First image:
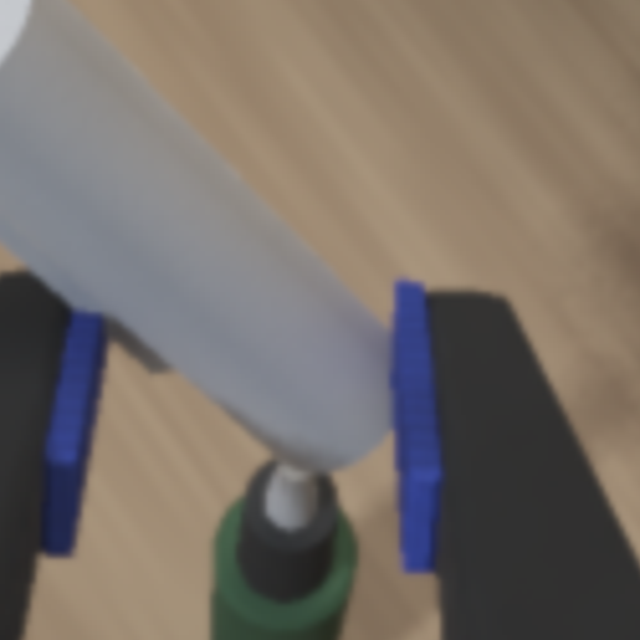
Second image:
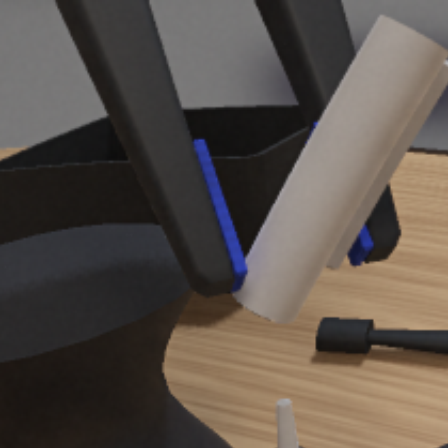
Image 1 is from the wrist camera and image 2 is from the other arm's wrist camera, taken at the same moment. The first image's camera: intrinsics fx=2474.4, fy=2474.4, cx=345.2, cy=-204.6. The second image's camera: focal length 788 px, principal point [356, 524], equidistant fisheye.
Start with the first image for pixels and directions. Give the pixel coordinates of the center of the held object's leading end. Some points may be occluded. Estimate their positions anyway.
[334, 395]
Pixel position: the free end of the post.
[296, 463]
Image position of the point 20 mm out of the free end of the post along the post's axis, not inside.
[307, 373]
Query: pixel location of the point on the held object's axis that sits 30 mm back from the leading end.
[76, 149]
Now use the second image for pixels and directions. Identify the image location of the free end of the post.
[283, 402]
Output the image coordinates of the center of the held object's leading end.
[262, 305]
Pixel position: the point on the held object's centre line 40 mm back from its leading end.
[405, 49]
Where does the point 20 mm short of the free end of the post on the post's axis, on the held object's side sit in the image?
[272, 277]
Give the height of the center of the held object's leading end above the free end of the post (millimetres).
16 mm
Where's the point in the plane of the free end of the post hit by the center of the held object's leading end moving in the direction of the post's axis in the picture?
[272, 404]
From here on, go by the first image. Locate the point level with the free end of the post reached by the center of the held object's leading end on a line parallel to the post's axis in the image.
[323, 467]
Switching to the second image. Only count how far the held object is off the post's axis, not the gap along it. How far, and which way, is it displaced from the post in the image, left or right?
2 mm left
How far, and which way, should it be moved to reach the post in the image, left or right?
2 mm right
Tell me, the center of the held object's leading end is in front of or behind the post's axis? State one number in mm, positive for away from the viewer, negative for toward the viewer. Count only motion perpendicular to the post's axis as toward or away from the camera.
0
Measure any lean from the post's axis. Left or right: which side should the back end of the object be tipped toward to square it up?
Left
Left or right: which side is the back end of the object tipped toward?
Right
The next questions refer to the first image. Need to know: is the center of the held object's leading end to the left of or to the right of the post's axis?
Right
